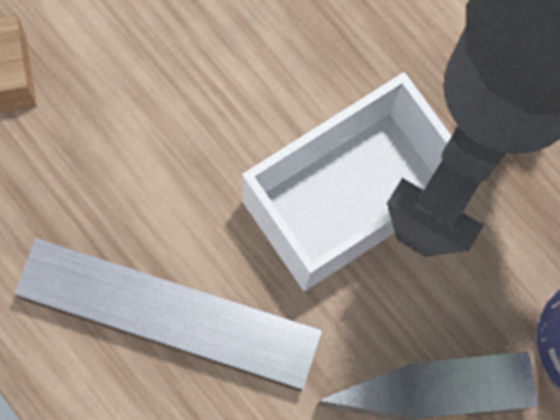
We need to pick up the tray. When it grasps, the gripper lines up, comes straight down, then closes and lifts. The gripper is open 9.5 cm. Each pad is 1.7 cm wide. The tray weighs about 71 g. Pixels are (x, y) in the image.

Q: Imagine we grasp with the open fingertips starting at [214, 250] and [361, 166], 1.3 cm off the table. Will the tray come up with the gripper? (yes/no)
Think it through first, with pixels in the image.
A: Way in: clear.
The fingers overlap it by 3.7 cm from their tips.
Width at the pads: 0.3 cm
Once gripped, the pads press on it head-on.
Weight: about 71 g
Center of mass: [352, 187], 5.1 cm horizontally from the middle of where it's gripped
The pads can hold that.
Answer: yes
